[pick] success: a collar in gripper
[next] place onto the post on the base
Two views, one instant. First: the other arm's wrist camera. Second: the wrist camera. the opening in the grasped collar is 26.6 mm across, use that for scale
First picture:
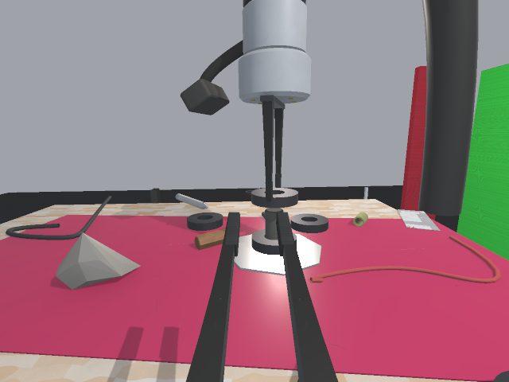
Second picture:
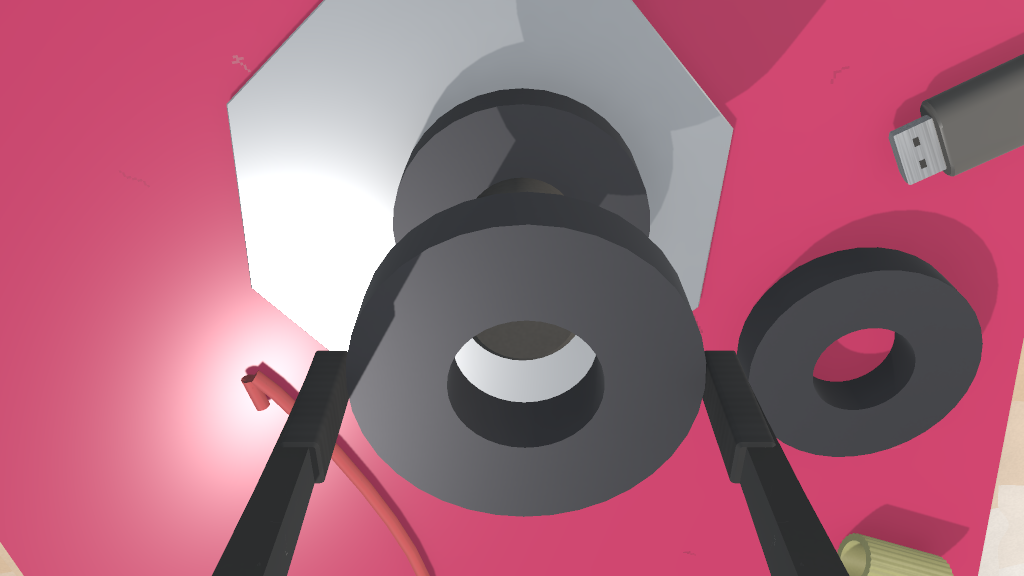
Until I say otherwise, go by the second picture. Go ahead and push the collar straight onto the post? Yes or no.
Yes. It's lined up and straight, so push it straight on.
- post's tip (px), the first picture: x=274, y=209
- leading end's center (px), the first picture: x=274, y=201
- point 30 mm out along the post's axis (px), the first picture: x=274, y=186
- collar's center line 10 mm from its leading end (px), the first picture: x=274, y=194
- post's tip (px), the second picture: x=523, y=314
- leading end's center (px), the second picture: x=524, y=344
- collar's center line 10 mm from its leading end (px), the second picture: x=525, y=377
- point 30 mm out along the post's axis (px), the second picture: x=524, y=412
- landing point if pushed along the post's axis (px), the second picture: x=524, y=315
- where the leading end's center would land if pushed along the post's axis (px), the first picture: x=274, y=209
